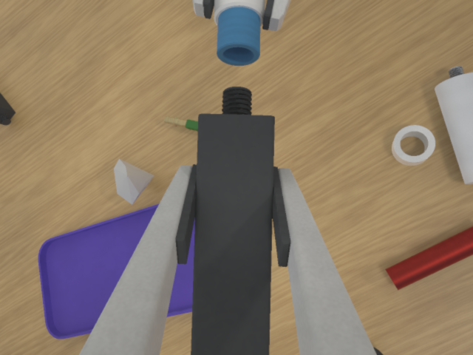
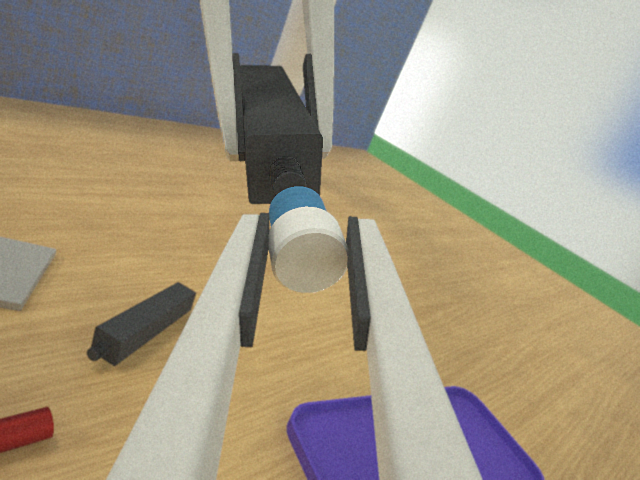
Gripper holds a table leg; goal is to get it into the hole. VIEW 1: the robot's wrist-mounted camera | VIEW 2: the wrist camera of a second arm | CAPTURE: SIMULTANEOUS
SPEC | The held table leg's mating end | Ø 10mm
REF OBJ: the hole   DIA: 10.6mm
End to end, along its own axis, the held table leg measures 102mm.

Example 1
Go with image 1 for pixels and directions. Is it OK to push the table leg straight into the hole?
Yes. It's lined up and straight, so push it straight in.
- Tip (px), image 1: [237, 92]
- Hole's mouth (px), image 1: [238, 55]
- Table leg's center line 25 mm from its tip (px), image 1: [235, 166]
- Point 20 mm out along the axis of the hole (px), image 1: [236, 111]
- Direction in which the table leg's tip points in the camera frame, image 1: [0.03, -0.98, 0.19]
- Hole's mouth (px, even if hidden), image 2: [296, 210]
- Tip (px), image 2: [290, 188]
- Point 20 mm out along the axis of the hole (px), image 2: [287, 177]
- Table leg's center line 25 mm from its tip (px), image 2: [280, 153]
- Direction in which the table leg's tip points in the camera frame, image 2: [0.18, 0.54, -0.82]
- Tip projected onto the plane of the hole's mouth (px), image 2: [296, 210]
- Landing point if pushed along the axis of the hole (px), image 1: [238, 55]
